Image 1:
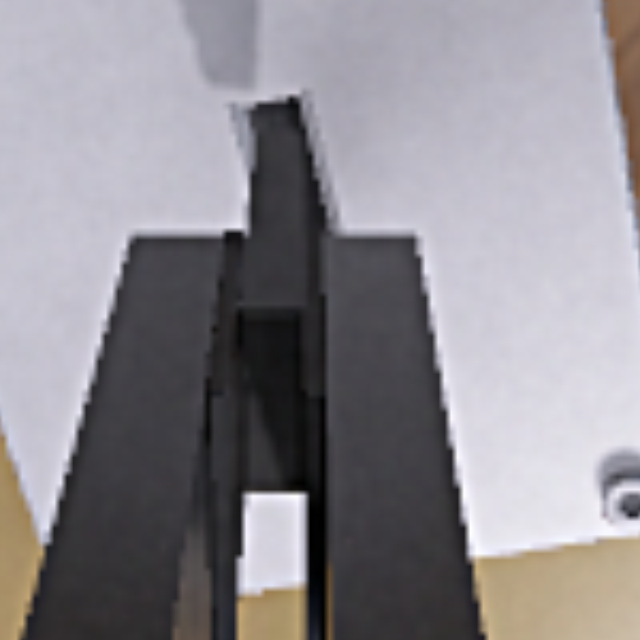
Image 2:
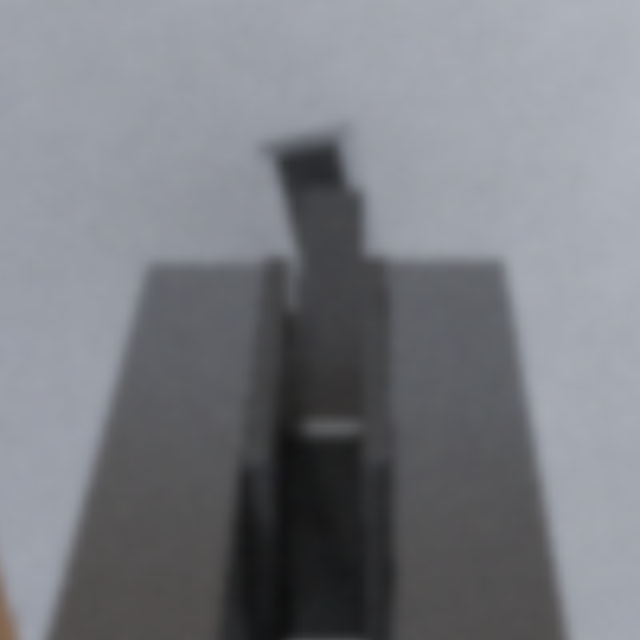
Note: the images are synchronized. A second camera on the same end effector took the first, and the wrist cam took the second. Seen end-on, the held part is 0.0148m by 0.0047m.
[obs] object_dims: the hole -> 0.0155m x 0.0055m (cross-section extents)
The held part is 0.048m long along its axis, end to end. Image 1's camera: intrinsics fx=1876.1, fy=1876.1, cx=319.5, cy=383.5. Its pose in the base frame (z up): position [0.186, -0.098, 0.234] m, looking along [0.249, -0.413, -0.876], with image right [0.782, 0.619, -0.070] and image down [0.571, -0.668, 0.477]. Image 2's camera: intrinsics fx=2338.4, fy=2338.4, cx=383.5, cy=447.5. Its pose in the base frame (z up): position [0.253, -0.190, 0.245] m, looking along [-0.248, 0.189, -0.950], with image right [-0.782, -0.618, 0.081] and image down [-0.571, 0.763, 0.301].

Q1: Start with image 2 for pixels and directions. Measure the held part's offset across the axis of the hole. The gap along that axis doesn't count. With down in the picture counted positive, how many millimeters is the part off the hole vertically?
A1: 0.9 mm
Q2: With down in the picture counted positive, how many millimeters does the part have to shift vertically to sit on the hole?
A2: -0.9 mm
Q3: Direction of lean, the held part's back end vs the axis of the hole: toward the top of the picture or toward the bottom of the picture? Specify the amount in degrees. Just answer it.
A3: 6° down
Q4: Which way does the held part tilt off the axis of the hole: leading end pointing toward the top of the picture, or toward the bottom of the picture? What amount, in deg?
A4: 6° up
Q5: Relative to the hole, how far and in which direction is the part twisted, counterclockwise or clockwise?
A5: It's twisted 13° clockwise.
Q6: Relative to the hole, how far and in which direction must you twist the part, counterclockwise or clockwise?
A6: Twist it 13° counterclockwise.
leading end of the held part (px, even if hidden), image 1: (280, 205)
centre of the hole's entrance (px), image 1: (288, 177)
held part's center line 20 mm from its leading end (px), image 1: (277, 275)
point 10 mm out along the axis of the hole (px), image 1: (279, 217)
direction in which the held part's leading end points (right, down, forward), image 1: [-0.01, -0.39, 0.92]
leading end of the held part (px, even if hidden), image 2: (335, 279)
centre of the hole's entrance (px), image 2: (328, 242)
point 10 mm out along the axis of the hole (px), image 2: (336, 270)
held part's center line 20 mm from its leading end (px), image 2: (331, 371)
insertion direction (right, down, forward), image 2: [-0.08, -0.30, 0.95]
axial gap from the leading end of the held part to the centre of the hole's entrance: 9.2 mm
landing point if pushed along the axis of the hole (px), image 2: (328, 253)
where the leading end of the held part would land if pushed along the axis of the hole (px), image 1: (288, 169)
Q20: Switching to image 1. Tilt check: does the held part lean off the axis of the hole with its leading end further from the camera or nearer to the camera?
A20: further
